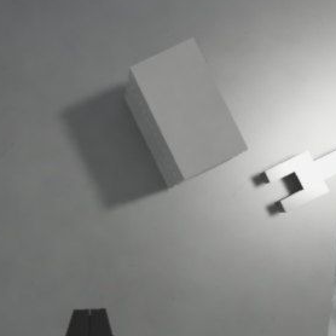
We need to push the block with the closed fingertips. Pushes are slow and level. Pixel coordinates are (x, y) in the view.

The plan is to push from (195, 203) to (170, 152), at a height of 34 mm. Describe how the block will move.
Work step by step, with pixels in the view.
In the view, it goes mostly up.
The center of mass is at (179, 120).
The push's line passes left of the center of mass.
Pushing up, left of the center of mass, turns it clockwise.
Answer: It slides, and turns clockwise by about 20° (seen from above).
